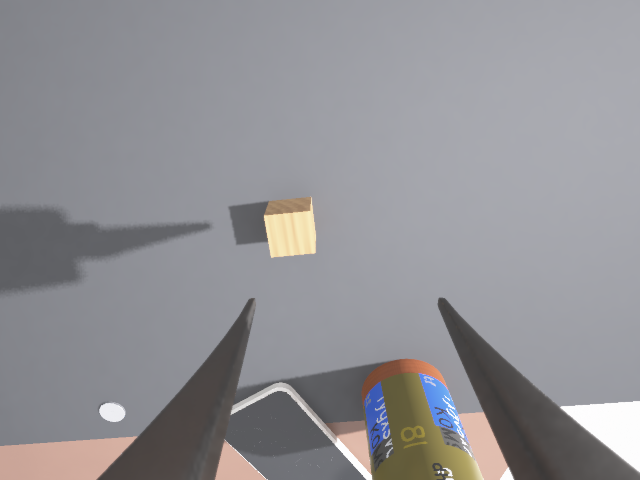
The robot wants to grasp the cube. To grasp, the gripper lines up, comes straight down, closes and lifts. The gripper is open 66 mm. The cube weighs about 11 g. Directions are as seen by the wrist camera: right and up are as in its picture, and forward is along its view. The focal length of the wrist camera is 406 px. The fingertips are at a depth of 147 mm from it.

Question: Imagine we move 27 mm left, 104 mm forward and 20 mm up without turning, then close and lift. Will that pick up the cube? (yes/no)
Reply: yes

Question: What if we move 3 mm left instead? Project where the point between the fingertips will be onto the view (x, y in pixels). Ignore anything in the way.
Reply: (337, 301)

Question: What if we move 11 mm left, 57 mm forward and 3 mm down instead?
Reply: (316, 290)

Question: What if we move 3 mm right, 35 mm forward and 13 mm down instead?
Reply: (349, 317)

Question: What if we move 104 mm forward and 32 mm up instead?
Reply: (335, 224)

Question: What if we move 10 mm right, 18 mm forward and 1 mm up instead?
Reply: (369, 292)

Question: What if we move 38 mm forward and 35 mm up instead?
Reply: (341, 212)

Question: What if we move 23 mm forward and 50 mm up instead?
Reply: (343, 172)
